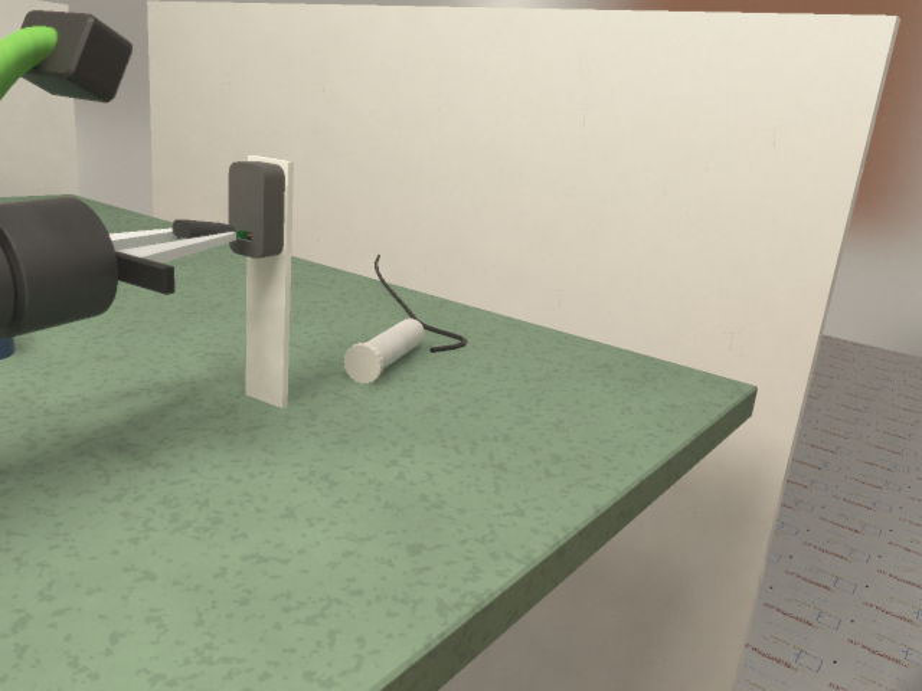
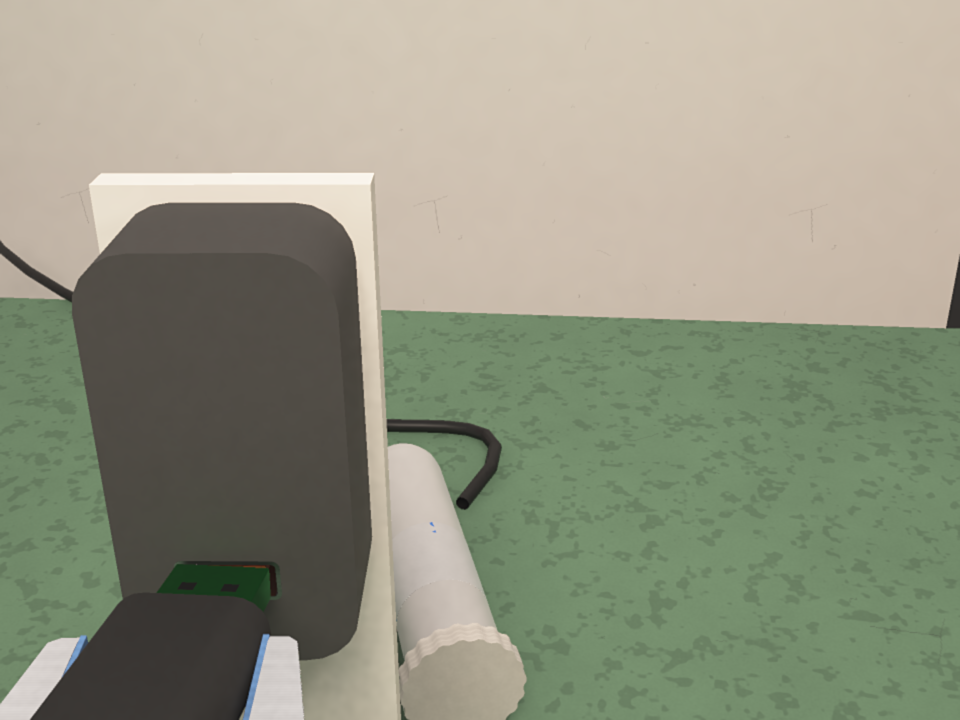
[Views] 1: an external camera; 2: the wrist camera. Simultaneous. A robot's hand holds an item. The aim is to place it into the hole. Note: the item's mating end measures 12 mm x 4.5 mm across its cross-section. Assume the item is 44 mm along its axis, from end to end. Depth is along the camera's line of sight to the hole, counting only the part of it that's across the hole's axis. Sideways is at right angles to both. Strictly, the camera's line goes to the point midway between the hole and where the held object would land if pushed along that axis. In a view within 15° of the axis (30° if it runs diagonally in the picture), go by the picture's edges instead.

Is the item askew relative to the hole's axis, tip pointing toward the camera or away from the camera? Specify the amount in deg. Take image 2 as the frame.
away, 7°
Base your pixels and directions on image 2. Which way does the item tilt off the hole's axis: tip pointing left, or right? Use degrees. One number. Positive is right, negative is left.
+7
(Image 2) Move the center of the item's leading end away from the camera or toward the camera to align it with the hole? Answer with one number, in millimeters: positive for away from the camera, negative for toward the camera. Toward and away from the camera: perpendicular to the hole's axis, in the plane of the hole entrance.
+1.1
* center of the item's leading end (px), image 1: (242, 233)
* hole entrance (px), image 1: (244, 235)
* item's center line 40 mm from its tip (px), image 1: (187, 229)
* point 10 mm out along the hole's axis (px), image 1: (232, 237)
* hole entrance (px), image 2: (228, 580)
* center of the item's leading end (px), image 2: (223, 580)
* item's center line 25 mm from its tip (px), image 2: (153, 695)
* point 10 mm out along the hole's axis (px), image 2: (210, 631)
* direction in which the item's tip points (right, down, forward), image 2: [0.09, -0.30, 0.95]
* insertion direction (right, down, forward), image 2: [0.02, -0.44, 0.90]
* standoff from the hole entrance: 1.7 mm
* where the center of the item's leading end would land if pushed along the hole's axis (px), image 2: (226, 572)
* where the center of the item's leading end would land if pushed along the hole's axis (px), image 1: (244, 233)
